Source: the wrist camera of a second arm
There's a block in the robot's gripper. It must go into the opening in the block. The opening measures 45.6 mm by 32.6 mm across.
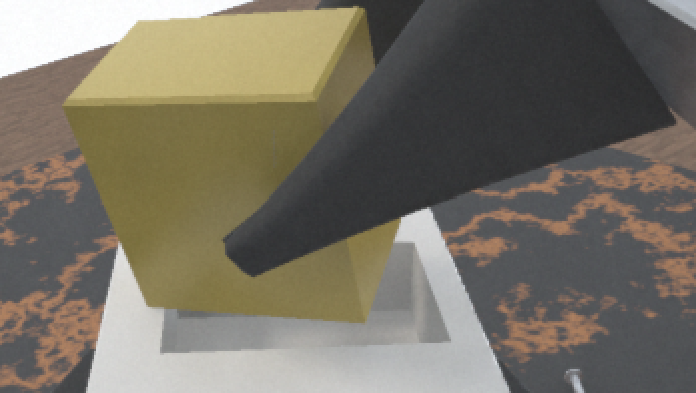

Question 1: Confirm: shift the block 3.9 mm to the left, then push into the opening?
Not yet. That move goes the wrong way. Tilt the block's tail end 12° to the right and 10° further from the camera, pivoting on its leading end. Roll it 23° anticlockwise, as seen from its tail end. Shift the block 3.9 mm to the right. Then guide it straight in.
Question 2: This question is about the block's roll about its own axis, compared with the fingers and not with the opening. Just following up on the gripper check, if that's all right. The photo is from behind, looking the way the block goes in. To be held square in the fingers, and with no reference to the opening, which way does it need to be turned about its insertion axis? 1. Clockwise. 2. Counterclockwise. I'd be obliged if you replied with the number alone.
2
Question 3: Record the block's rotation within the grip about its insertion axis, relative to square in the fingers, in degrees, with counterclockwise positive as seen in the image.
-24°
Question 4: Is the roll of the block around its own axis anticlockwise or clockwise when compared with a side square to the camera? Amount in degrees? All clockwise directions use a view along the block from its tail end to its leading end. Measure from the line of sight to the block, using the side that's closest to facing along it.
29° clockwise
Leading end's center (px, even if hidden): (276, 266)
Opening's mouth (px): (300, 291)
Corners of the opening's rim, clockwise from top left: (171, 249), (414, 241), (451, 341), (160, 353)
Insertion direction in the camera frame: [0.00, 0.87, 0.49]
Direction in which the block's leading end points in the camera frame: [0.21, 0.76, 0.62]
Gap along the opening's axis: 5.3 mm
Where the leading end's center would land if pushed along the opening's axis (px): (277, 292)
